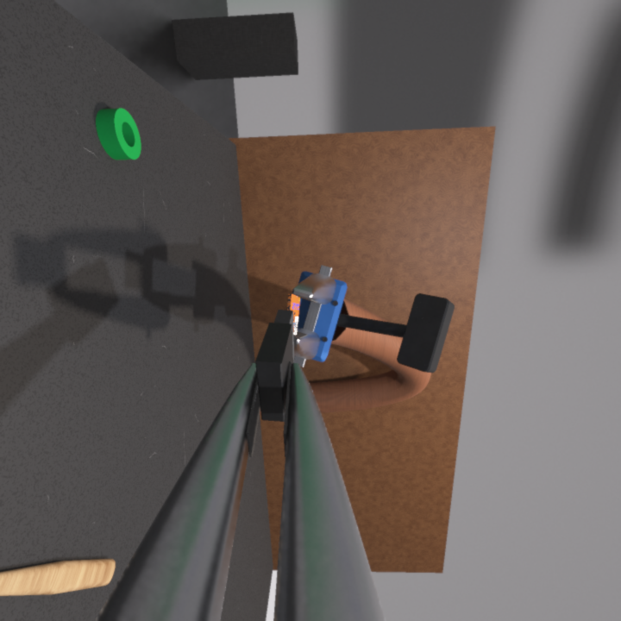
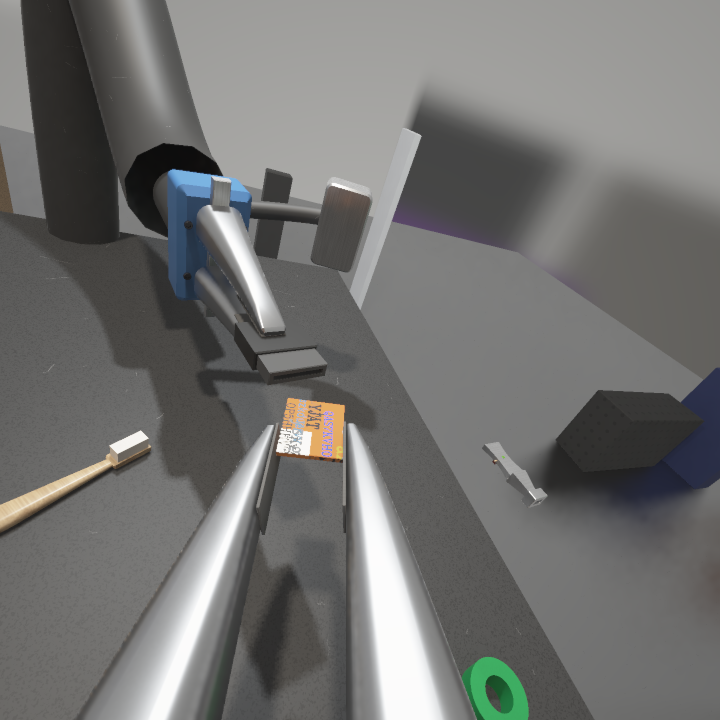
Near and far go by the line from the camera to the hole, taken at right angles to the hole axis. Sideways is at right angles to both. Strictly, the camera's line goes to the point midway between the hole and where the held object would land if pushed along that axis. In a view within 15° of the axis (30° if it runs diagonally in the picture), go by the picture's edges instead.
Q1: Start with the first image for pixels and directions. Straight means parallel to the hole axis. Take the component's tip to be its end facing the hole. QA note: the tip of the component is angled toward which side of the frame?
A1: Left

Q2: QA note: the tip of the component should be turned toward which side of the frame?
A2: Right

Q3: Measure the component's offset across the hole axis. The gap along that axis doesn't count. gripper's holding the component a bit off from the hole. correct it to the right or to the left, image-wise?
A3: to the right

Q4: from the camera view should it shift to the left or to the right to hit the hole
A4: to the right

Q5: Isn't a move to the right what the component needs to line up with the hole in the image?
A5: Yes

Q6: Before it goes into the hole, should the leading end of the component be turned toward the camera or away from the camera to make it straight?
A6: away

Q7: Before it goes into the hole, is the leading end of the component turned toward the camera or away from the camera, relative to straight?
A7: toward
